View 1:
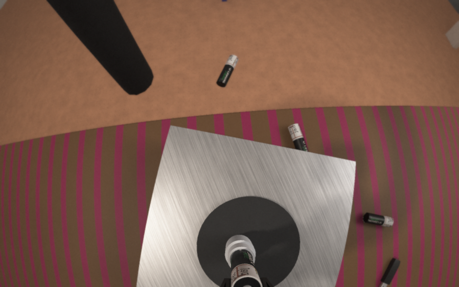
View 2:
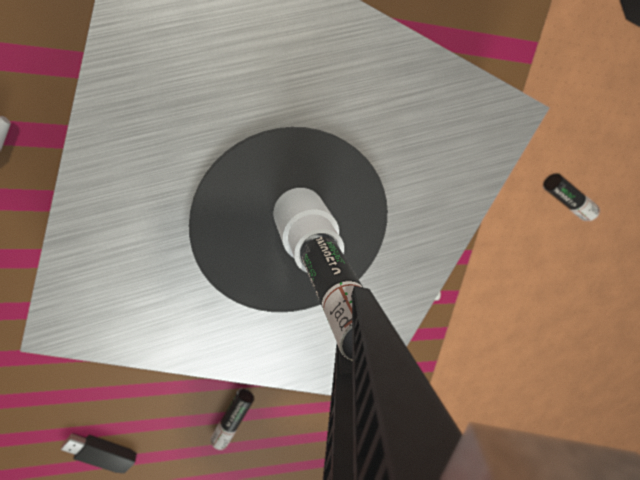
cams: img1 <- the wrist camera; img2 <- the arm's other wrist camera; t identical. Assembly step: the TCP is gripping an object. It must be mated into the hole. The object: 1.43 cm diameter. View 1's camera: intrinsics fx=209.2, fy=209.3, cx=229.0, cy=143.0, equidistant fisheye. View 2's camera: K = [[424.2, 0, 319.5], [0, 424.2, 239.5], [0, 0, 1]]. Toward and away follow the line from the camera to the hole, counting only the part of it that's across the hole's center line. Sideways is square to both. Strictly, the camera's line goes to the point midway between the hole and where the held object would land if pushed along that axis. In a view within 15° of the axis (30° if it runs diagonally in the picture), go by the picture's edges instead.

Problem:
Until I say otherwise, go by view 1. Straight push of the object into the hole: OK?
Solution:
Yes. It's lined up and straight, so slide it straight in.
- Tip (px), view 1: (241,259)
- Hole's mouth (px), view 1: (241,259)
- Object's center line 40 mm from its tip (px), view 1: (245,281)
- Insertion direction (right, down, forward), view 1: [0.00, 0.26, 0.96]
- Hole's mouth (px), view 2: (319,252)
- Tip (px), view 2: (320,253)
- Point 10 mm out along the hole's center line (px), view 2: (326,265)
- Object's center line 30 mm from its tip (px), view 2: (343,299)
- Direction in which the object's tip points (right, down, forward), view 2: [-0.24, -0.44, 0.86]
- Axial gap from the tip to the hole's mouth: 1.2 mm
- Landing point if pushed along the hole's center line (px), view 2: (319,252)
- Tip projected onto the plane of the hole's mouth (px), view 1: (241,259)

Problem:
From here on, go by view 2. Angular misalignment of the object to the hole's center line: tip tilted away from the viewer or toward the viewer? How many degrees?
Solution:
0 degrees
